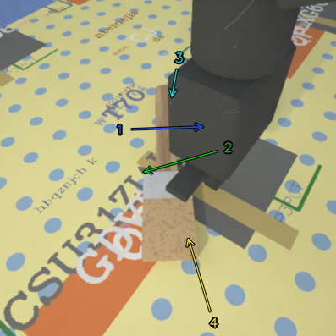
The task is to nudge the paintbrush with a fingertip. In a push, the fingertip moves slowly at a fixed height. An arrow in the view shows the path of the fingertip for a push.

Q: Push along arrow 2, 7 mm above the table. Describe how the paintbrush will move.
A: It slides, and turns counterclockwise by about 20° (seen from above).
